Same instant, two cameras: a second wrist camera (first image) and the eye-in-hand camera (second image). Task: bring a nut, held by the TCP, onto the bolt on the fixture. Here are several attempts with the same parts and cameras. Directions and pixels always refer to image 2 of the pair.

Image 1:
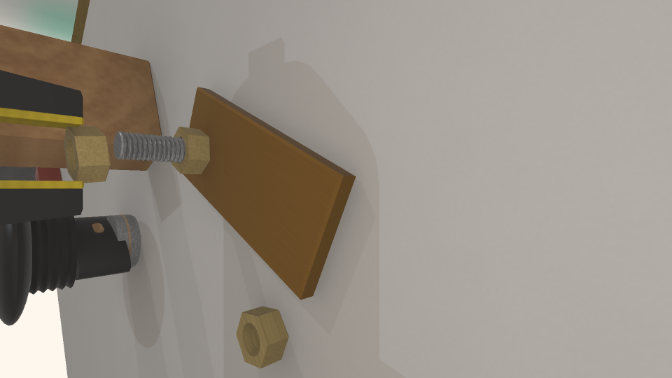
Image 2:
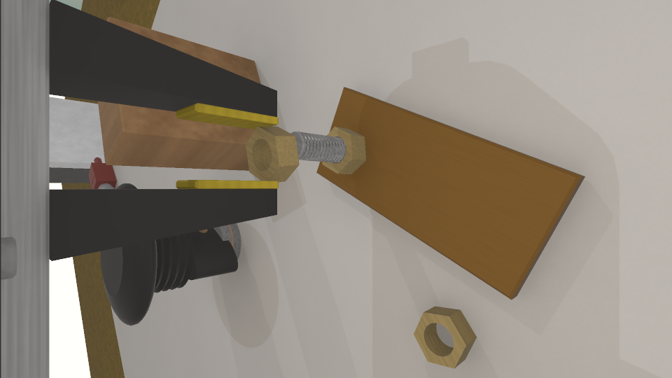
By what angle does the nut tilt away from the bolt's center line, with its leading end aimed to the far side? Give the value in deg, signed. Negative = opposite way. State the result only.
2
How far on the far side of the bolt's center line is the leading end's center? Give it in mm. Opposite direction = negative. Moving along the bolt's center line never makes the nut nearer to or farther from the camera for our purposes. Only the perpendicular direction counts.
0

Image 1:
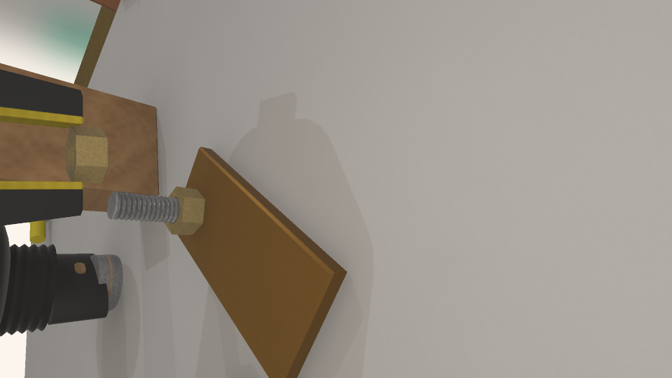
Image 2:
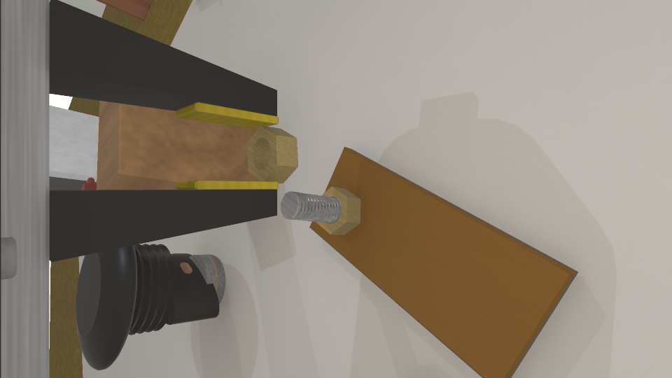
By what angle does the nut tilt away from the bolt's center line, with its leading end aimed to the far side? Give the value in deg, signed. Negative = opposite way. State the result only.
0

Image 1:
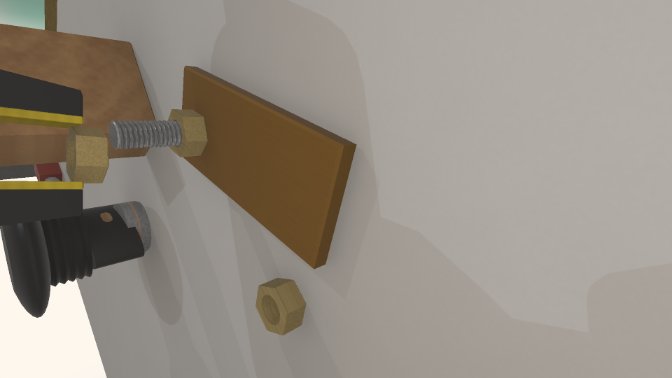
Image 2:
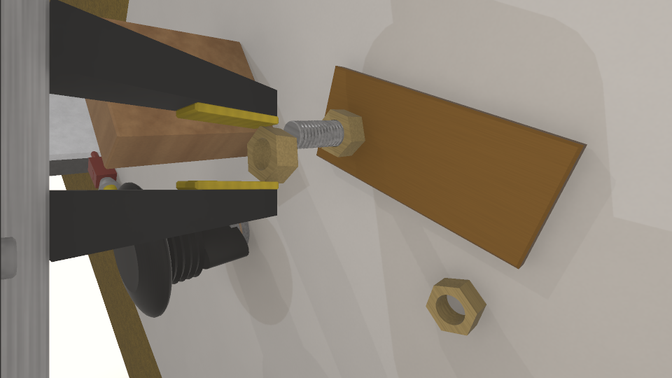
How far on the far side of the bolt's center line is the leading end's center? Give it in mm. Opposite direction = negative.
0
